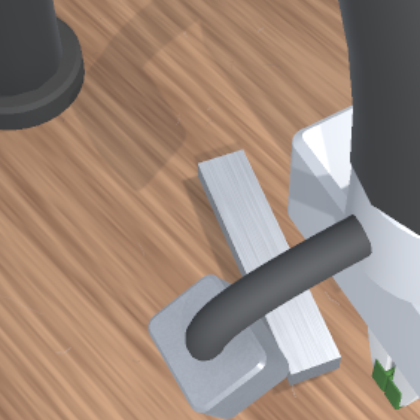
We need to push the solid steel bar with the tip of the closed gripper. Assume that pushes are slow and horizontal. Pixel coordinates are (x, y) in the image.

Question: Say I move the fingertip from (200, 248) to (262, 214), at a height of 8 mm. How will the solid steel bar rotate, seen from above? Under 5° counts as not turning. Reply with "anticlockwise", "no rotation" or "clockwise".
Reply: clockwise

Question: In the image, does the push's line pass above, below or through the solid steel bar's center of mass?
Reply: Above it

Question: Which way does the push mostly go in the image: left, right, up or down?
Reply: right
